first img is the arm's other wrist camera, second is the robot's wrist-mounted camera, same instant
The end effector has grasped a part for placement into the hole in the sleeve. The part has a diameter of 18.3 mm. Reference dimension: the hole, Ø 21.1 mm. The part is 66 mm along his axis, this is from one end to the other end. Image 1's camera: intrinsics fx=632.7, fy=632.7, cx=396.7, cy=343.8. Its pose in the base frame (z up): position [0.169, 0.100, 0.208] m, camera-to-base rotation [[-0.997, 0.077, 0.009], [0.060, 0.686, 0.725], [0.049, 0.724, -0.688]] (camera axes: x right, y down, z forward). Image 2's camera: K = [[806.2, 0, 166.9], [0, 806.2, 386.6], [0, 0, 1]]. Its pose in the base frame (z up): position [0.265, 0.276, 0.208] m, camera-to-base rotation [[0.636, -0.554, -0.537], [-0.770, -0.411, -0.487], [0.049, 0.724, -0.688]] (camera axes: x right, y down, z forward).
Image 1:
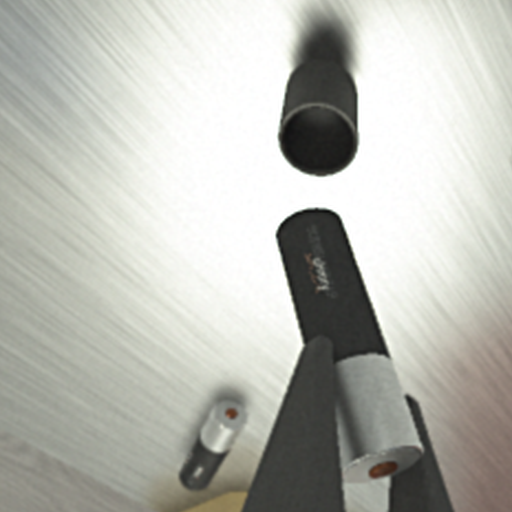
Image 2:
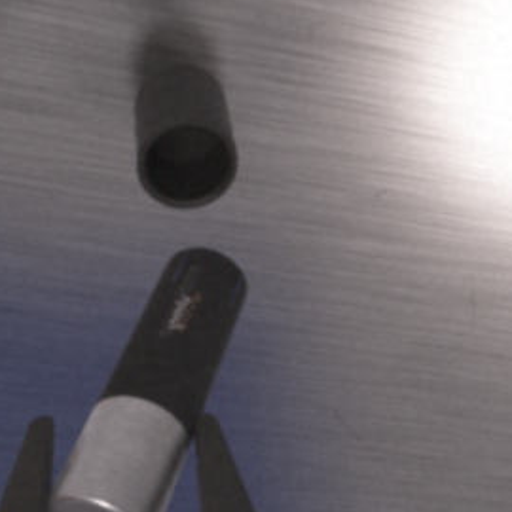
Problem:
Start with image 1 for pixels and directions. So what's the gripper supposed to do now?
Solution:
Tilt the part's back end 16.6° to the left and 12.2° toward the viewer, pivoting on its tip. Then push it straight in.
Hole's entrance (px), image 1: (318,142)
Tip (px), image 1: (309,230)
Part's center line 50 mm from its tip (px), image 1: (362,403)
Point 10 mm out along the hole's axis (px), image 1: (317,159)
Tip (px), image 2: (205,281)
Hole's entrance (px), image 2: (187,167)
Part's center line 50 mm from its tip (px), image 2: (126,462)
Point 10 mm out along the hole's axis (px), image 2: (190,189)
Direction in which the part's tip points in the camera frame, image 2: [0.30, -0.70, 0.65]
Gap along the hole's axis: 45.3 mm
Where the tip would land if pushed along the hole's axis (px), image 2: (191,166)
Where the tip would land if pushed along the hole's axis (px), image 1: (316,140)
